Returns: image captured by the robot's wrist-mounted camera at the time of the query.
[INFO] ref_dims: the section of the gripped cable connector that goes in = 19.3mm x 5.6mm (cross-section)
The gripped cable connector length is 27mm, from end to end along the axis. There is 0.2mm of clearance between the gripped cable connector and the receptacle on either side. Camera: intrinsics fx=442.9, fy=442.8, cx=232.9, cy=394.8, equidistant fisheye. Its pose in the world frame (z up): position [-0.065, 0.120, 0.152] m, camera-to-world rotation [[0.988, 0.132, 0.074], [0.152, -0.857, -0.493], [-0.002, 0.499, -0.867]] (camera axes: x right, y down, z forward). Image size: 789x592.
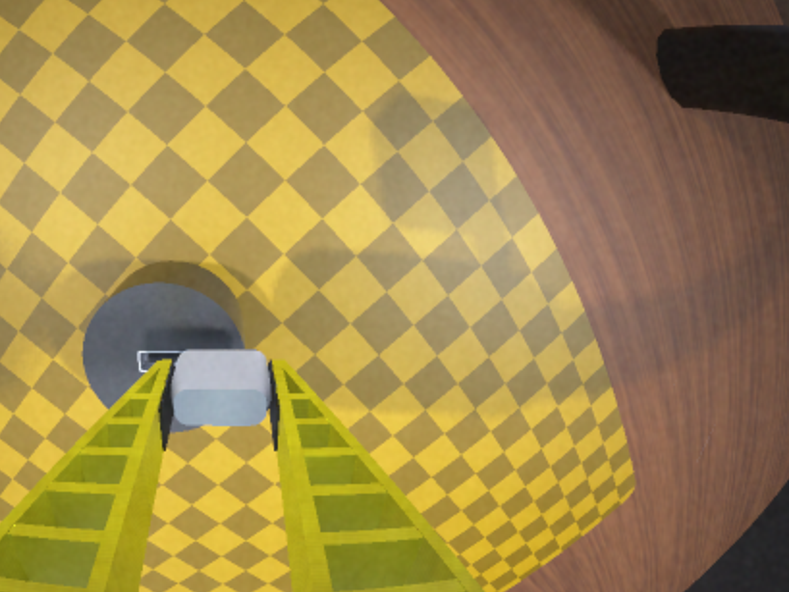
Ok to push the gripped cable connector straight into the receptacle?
No. Shift the gripped cable connector 15 mm left and 8 mm away from the camera. Then slide it straight in.

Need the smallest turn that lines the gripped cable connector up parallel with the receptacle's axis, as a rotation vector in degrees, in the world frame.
[0, 0, 0]

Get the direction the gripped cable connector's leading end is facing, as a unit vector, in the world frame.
[0.00, 0.00, -1.00]
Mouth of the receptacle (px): (171, 361)
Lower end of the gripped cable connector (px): (222, 357)
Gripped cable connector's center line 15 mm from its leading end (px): (221, 382)
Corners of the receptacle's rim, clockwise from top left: (139, 352), (202, 352), (203, 369), (141, 370)
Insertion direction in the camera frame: [0.00, -0.50, 0.87]
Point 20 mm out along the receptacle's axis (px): (162, 393)
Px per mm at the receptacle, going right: 3.2
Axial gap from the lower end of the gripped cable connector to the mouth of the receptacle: 9 mm
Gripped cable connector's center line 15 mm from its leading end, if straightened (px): (221, 382)
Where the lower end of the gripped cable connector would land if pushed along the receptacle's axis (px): (223, 345)
